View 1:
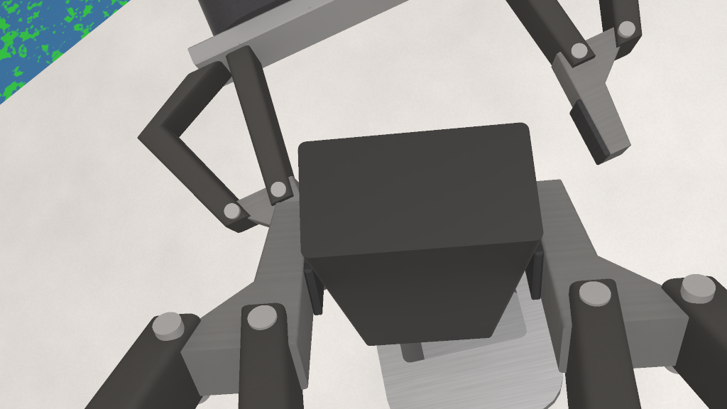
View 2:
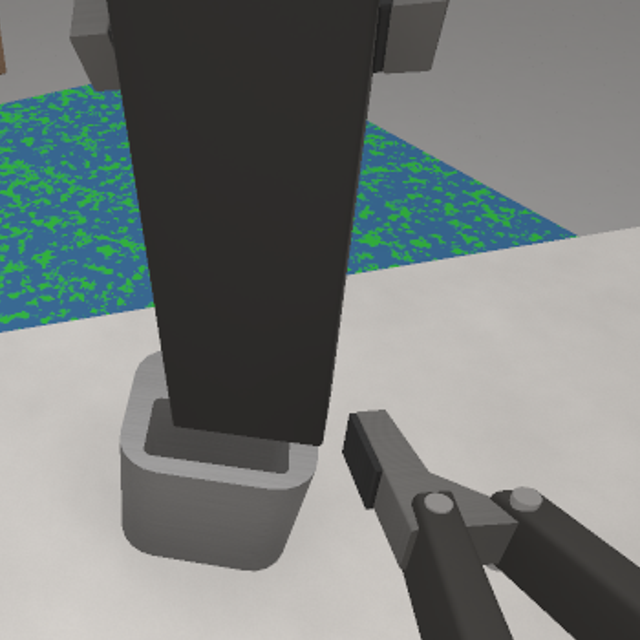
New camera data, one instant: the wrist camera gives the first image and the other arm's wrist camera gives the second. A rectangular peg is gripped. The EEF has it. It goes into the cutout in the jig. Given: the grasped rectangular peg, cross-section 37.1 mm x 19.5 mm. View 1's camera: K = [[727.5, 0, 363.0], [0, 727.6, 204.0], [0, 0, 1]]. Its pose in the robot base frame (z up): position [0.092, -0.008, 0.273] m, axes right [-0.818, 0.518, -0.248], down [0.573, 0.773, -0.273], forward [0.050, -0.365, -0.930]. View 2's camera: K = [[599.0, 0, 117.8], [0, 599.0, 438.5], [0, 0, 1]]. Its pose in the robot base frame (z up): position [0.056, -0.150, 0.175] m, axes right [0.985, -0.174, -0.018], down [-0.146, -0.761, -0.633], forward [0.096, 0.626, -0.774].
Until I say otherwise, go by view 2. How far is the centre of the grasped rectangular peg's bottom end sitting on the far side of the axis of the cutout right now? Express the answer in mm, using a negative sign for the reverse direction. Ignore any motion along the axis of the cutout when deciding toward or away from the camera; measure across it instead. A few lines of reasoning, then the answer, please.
Tip at (251, 407), cutout at (217, 433)
Gap along the axis ≈ 14.4 mm
Pushed straight in, it lands at (243, 442)
Its miss has a component of 3.9 px closer to the camera
Scale that way ≈ 2.76 px/mm
Offset = 3.9 / 2.76 = 1.4 mm
Final answer: -1.4
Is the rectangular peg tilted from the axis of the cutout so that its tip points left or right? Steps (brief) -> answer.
Tip at (251, 407)
50 mm back along its center line: (249, 231)
If it were straight, that would be at (291, 232)
The difference has a component of 41.3 px left
At about 5.27 px/mm, that's 41.3 / 5.27 = 7.8 mm
Its back end leans asin(7.8 / 50) = 9° that way, so its tip points right
Final answer: right
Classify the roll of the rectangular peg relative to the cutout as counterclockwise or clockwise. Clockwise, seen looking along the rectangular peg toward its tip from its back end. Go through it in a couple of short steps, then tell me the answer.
Across its tip, its midline runs from (181, 399) to (327, 416)
Matched to the cutout, that would run from (179, 406) to (327, 409)
So it's rolled about 8° clockwise
Final answer: clockwise
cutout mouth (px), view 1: (457, 316)
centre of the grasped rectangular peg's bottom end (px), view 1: (426, 308)
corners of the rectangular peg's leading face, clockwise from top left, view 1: (362, 281), (485, 271), (492, 337), (365, 346)
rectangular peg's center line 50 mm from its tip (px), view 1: (422, 271)
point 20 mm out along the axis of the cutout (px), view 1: (448, 306)
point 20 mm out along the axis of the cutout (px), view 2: (226, 383)
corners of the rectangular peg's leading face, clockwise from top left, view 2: (190, 374), (331, 389), (322, 446), (171, 426)
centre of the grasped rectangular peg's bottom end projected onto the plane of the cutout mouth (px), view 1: (433, 315)
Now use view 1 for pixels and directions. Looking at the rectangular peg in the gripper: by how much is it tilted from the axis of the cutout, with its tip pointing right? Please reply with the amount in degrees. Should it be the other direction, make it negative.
-9
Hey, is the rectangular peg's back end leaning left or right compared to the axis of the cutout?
right
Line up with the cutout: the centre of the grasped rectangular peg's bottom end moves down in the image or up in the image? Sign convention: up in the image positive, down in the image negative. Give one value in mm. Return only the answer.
-0.5
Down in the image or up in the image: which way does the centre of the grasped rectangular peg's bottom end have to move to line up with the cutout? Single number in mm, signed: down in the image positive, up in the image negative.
+0.5
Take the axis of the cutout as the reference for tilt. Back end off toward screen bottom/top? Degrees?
Toward screen top, 2°
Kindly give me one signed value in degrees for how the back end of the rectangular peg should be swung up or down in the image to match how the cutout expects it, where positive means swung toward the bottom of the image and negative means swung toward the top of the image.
+2°
